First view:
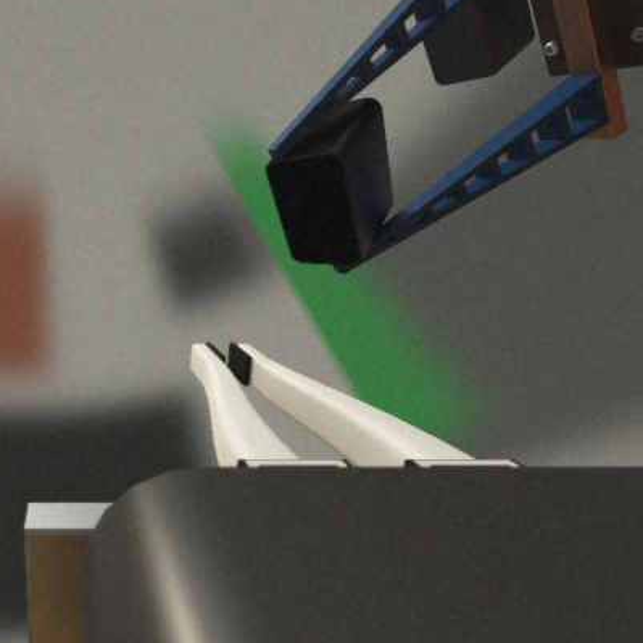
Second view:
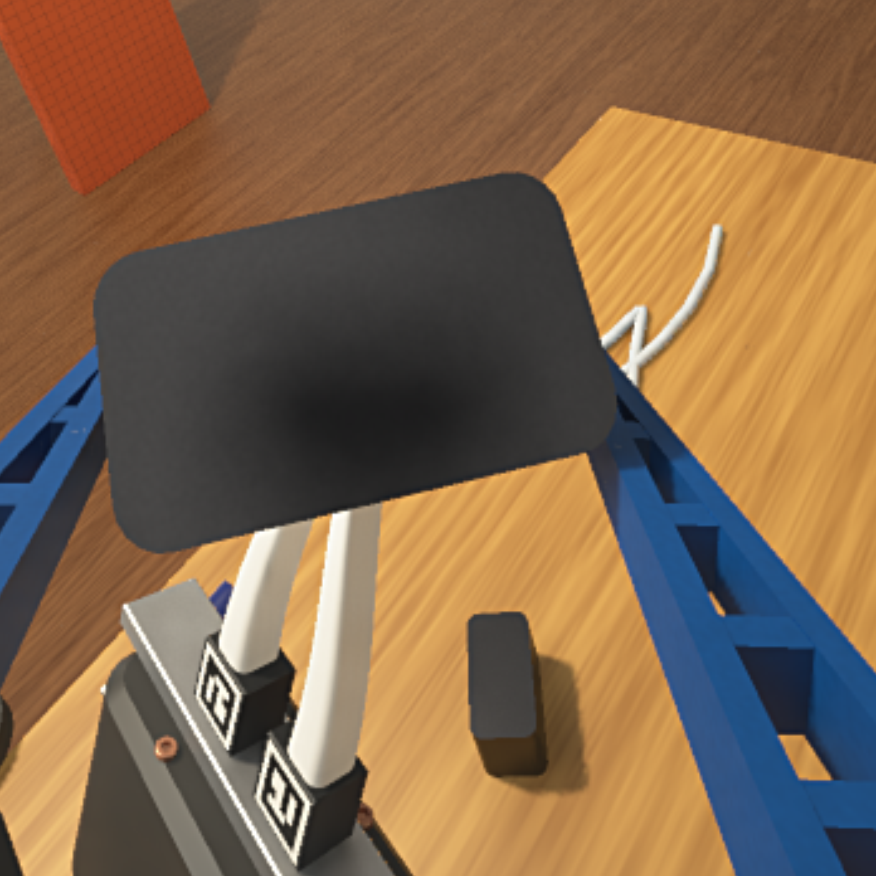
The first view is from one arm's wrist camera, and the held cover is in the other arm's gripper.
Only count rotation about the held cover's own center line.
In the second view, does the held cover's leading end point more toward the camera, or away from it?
Away

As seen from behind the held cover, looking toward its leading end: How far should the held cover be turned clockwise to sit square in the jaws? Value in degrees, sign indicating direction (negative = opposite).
+14

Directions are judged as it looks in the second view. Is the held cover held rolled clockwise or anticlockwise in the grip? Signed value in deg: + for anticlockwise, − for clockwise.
+14
